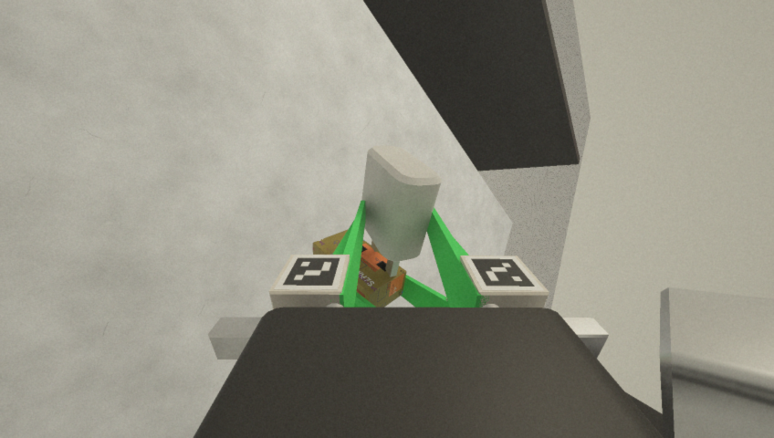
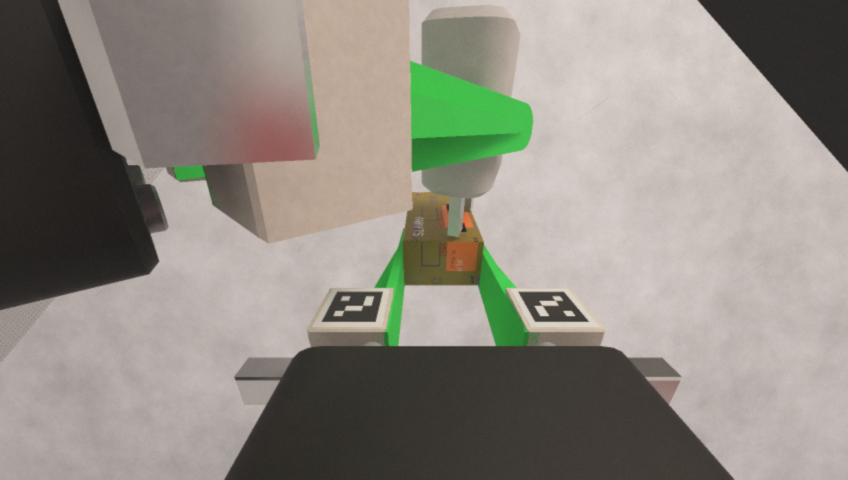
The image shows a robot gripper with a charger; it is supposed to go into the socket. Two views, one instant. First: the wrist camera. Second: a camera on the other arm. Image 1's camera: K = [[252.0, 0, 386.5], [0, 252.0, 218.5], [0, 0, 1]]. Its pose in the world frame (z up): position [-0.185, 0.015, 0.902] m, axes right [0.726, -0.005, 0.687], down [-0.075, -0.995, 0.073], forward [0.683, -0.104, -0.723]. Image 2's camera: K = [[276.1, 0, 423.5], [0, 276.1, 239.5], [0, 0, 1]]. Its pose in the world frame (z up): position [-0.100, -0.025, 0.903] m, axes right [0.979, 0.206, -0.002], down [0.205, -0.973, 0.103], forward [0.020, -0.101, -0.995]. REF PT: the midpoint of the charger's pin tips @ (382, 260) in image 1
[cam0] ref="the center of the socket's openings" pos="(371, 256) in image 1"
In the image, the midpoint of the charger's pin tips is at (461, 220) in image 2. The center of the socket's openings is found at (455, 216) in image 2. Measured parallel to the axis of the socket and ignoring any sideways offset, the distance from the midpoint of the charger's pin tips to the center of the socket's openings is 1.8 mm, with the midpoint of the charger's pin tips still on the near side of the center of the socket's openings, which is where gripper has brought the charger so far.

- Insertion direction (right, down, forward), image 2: [0.00, 0.88, 0.47]

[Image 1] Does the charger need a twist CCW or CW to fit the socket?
It needs a 19° twist CCW.
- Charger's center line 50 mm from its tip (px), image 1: (397, 184)

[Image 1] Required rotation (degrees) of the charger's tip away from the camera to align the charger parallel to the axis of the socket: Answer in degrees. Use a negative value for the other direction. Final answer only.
-2

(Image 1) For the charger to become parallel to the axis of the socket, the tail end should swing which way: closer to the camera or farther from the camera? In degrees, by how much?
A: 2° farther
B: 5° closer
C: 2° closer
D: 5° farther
A
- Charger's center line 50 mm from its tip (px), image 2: (473, 74)
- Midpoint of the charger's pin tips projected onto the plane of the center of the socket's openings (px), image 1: (382, 262)
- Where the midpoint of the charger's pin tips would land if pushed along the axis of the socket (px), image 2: (461, 224)
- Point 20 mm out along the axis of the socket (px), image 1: (374, 229)

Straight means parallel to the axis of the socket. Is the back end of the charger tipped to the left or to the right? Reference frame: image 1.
right

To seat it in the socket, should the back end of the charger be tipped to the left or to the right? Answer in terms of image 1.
left

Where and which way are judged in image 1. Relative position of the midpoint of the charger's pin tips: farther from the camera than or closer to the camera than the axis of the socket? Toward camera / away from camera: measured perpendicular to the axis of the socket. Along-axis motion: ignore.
Closer
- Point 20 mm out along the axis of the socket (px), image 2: (458, 169)

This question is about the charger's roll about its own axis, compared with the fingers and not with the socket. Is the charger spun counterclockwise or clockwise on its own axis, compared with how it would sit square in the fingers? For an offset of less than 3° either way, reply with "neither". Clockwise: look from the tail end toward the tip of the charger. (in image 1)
Counterclockwise

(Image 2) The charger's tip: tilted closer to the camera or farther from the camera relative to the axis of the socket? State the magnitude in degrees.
Farther, 3°
